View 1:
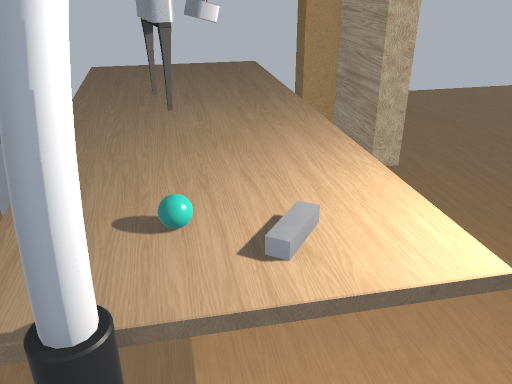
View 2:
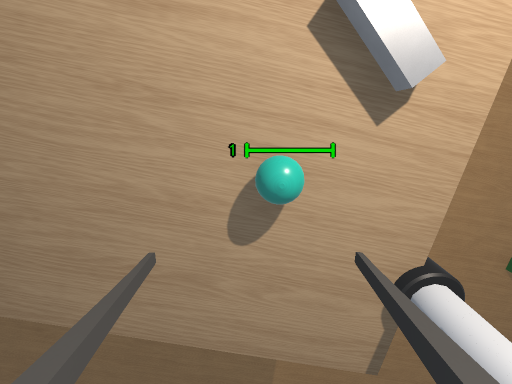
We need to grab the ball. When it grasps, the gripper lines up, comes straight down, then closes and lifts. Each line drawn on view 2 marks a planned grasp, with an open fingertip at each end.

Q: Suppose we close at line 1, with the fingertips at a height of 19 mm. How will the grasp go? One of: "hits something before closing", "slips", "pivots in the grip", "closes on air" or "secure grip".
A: closes on air

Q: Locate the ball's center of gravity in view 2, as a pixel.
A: (279, 180)
